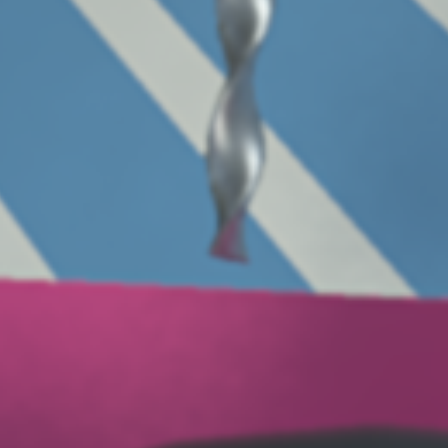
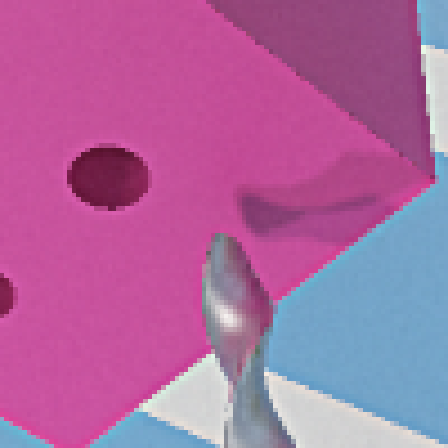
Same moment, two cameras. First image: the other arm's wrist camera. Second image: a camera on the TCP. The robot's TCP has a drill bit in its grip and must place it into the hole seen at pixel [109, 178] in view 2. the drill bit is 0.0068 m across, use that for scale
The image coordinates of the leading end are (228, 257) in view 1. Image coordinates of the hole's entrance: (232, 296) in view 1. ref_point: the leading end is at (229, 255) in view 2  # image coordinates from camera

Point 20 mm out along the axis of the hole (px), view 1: (243, 100)
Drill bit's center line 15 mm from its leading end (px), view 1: (237, 125)
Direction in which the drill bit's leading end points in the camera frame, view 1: [-0.06, 1.00, 0.00]
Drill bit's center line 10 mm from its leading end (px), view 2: (242, 338)
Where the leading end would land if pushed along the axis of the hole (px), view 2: (228, 219)
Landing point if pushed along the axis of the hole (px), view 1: (226, 300)

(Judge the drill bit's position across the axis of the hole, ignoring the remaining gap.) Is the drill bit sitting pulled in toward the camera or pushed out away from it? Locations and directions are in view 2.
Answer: Pushed out away from the camera, 5.1 mm.

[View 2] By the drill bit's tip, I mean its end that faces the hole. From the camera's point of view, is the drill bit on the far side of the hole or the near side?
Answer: The far side

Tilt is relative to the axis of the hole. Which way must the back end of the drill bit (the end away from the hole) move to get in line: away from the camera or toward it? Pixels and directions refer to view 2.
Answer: Toward it

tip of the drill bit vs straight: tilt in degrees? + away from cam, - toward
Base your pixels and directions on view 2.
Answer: -3.5°
